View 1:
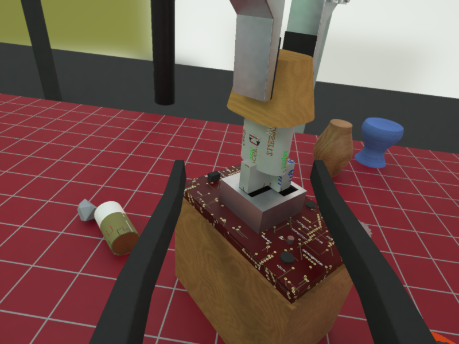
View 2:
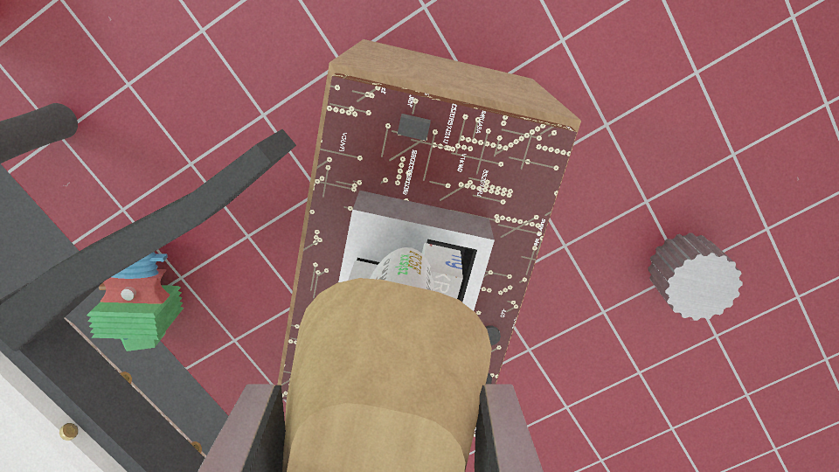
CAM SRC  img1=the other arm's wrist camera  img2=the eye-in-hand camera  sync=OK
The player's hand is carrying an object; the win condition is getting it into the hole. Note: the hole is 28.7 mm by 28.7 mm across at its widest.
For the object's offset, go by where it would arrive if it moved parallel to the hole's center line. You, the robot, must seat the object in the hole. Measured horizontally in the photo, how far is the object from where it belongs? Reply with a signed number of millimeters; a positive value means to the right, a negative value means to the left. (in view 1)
-2.7 mm
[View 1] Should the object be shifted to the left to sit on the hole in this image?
No
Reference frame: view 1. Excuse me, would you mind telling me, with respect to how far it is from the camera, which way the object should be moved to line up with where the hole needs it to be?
Farther from the camera
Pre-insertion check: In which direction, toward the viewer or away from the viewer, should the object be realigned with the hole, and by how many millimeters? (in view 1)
Away from the viewer, 1.0 mm
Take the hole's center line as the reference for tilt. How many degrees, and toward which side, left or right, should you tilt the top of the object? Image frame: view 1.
1.5 degrees, right
